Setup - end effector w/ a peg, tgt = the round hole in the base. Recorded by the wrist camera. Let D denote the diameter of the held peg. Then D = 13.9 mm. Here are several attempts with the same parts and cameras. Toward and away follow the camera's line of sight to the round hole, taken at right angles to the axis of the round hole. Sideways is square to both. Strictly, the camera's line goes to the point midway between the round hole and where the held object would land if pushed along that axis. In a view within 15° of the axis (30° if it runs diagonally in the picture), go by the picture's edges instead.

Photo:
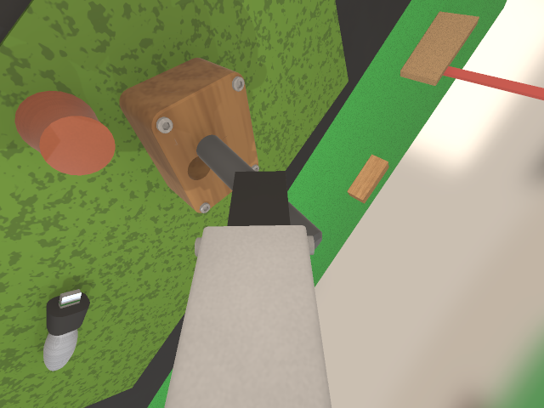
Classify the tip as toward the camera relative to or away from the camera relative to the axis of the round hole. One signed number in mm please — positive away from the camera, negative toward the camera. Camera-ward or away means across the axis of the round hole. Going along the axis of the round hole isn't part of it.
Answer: -7.2

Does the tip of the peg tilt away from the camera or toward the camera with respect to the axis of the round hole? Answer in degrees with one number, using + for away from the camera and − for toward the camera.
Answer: -4

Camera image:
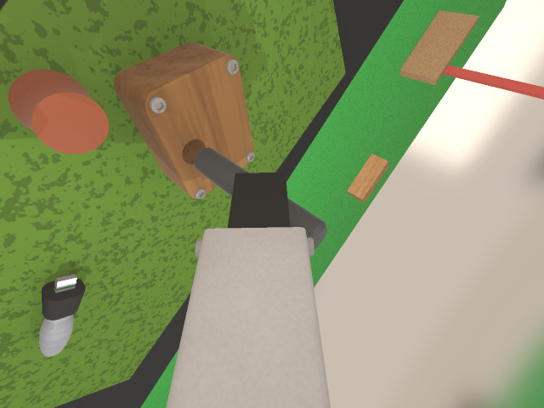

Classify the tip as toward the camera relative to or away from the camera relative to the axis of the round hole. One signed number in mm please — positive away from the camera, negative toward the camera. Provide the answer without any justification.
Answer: 0.0

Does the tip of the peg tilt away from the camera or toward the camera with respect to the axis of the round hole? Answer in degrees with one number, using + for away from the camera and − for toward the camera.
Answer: 0

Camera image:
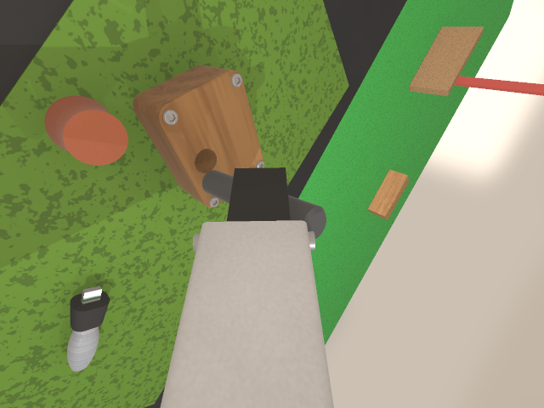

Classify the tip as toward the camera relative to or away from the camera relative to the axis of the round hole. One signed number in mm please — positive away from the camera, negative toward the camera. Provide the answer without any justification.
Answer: 3.0

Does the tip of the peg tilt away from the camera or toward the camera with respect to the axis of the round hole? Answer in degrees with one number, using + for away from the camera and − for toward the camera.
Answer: 8

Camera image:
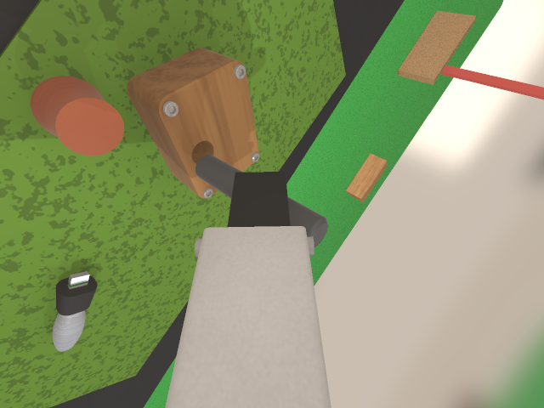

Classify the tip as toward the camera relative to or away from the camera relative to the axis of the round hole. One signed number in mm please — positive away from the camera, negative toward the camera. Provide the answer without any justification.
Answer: -2.9

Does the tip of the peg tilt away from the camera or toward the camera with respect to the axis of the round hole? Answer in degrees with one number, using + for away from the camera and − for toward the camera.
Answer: 4

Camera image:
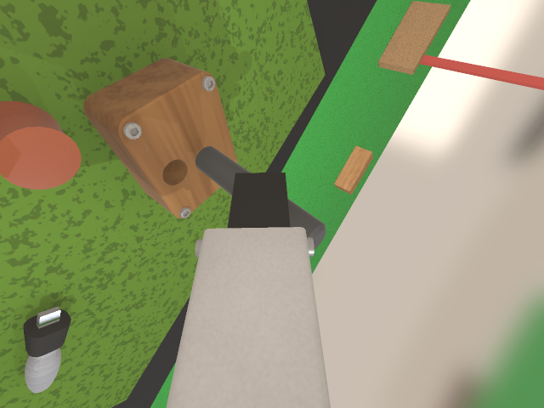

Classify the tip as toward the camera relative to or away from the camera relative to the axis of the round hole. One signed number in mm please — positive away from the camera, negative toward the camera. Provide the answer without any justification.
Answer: 3.9

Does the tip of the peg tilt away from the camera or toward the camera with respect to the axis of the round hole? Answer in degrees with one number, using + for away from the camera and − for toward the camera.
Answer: 3

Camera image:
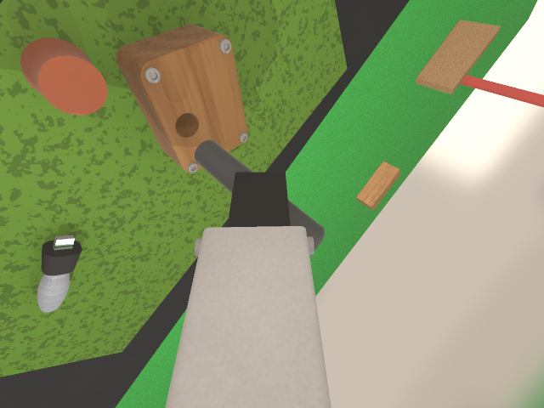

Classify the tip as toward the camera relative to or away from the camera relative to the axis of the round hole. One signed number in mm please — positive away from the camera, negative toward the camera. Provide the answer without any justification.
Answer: -3.1

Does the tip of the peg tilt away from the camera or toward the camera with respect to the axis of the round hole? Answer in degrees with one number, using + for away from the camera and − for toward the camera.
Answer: -5
